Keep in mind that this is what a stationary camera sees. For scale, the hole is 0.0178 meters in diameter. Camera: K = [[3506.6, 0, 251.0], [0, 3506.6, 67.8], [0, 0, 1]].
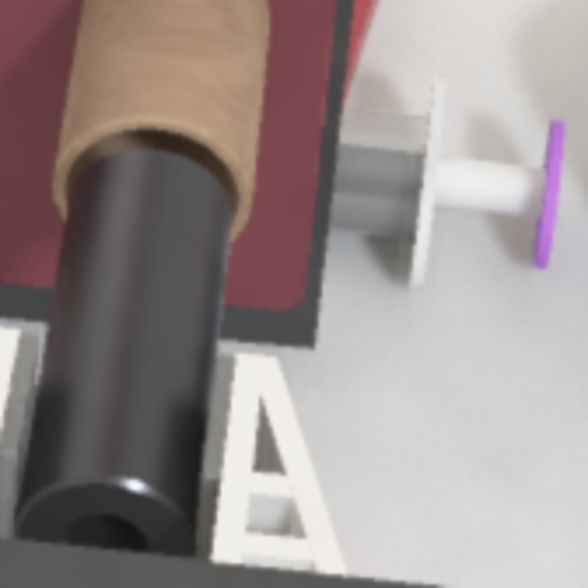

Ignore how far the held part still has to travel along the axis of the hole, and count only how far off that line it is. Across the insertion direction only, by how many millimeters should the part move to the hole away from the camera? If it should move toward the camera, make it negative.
+4.5 mm
